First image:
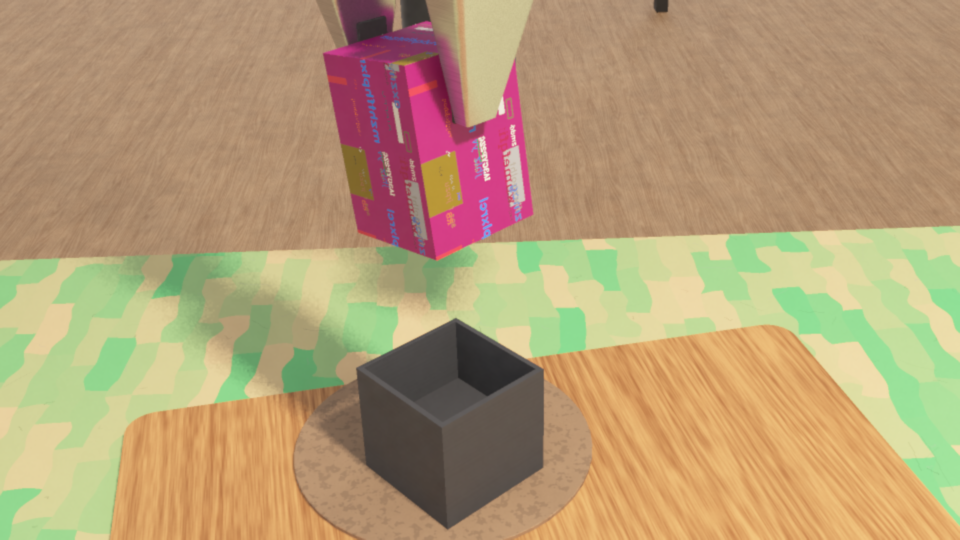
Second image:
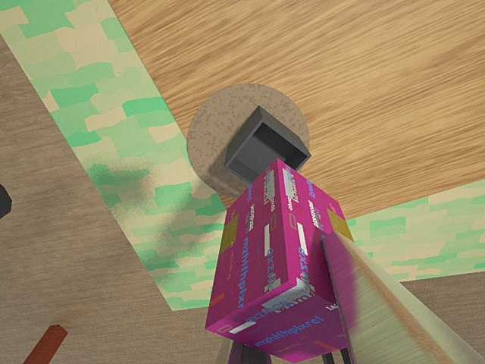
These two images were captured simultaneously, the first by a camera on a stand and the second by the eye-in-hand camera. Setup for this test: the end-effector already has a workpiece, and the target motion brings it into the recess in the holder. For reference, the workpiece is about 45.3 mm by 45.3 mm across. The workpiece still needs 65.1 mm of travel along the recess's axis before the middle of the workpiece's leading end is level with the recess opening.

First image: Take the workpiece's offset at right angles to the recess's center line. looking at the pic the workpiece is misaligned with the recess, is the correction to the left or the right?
to the left
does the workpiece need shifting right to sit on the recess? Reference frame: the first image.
no
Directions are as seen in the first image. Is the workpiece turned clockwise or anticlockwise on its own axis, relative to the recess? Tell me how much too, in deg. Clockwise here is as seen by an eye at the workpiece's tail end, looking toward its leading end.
0.1 deg anticlockwise
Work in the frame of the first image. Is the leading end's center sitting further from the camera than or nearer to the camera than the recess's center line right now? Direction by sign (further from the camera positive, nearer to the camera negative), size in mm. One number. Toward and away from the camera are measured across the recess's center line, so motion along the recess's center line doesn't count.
-2.3
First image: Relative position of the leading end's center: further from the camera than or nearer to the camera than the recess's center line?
nearer
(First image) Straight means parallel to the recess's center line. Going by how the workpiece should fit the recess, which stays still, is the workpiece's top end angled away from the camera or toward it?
The top end is angled 5.6 degrees away from the camera.
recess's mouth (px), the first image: [449, 368]
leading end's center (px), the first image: [444, 223]
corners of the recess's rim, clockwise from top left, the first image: [364, 367], [455, 321], [535, 368], [442, 422]
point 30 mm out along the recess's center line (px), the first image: [446, 303]
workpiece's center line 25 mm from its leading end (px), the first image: [434, 158]
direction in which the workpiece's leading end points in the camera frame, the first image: [0.13, 0.90, 0.41]
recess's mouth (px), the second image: [267, 161]
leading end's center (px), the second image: [280, 204]
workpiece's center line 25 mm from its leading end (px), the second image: [283, 238]
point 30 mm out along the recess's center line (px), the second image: [270, 178]
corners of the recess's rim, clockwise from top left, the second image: [262, 121], [307, 156], [270, 195], [227, 166]
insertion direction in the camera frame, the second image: [0.02, -0.48, 0.87]
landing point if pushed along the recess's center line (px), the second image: [269, 159]
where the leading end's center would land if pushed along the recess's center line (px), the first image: [452, 371]
